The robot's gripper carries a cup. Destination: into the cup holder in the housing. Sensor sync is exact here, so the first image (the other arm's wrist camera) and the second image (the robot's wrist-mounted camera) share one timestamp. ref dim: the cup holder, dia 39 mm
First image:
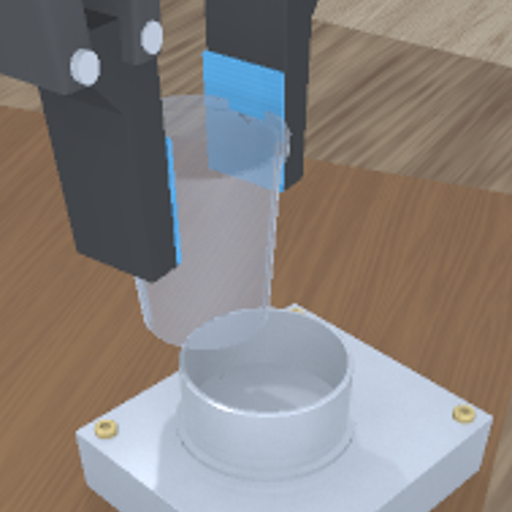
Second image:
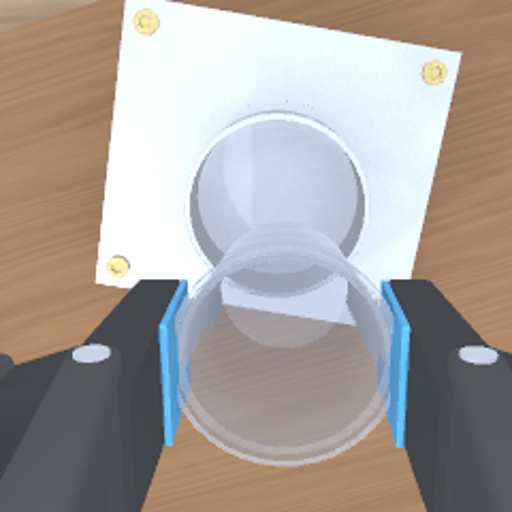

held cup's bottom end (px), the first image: (206, 312)
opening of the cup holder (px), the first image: (266, 357)
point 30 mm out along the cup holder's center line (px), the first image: (267, 240)
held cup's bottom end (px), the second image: (284, 287)
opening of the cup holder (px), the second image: (277, 209)
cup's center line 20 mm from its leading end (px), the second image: (284, 318)
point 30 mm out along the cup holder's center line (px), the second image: (276, 238)
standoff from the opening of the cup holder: 6.9 mm
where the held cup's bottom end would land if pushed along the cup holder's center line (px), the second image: (284, 279)
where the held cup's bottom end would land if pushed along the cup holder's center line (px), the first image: (207, 336)
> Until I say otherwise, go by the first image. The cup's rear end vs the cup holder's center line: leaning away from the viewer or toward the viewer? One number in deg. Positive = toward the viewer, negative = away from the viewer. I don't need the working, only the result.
-1
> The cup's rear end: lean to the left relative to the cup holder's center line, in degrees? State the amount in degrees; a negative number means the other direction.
1
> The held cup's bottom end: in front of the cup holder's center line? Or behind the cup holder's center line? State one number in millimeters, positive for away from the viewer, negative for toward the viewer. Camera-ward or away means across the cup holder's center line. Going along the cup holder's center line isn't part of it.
8.5
